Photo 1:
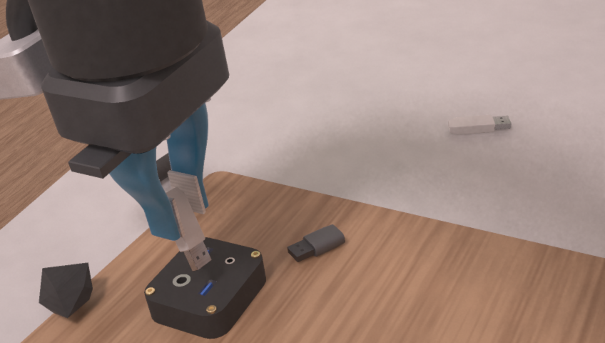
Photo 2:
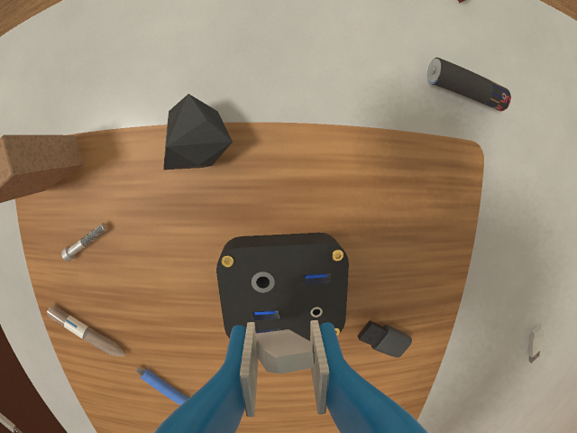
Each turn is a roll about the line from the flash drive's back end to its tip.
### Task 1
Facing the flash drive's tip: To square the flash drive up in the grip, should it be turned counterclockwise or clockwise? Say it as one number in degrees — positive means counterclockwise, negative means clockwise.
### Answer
4
